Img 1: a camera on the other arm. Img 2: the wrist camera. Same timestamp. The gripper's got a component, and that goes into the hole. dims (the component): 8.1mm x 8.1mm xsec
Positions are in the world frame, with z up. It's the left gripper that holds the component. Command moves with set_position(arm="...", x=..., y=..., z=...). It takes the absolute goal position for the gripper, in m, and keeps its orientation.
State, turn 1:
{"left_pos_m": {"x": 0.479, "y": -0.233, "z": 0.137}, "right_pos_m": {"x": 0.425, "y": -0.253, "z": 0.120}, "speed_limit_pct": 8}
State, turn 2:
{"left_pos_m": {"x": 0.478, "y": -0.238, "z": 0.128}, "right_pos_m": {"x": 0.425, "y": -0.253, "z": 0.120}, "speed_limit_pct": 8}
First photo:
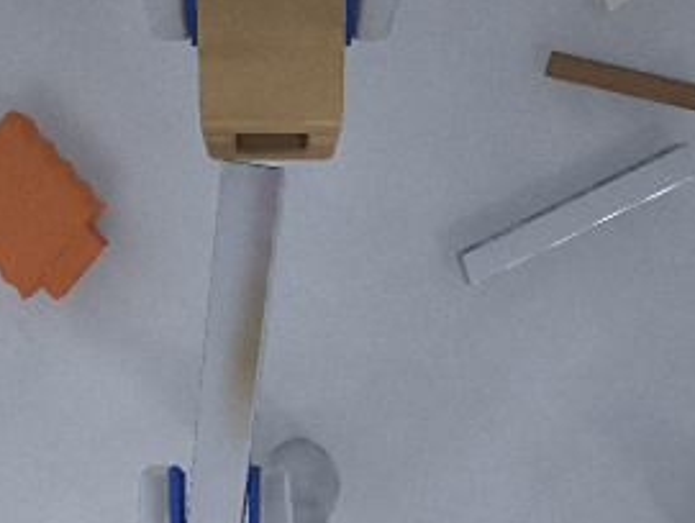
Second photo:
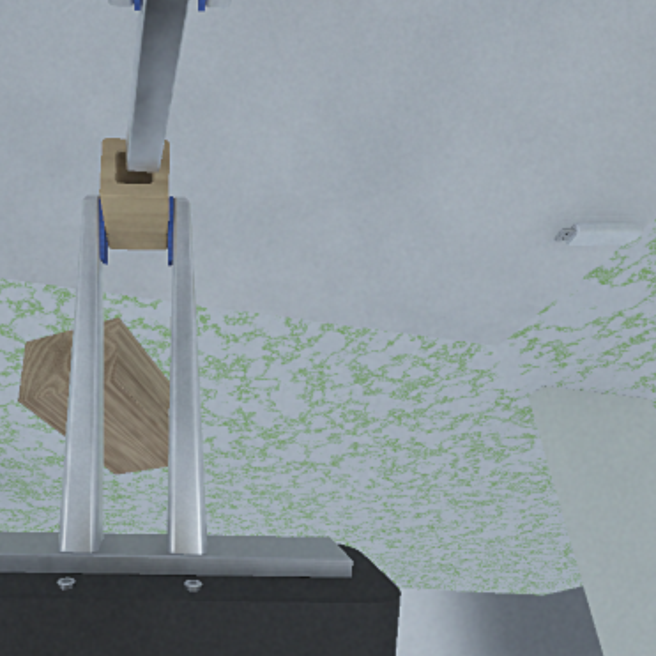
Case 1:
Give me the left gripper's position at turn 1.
{"x": 0.479, "y": -0.233, "z": 0.137}
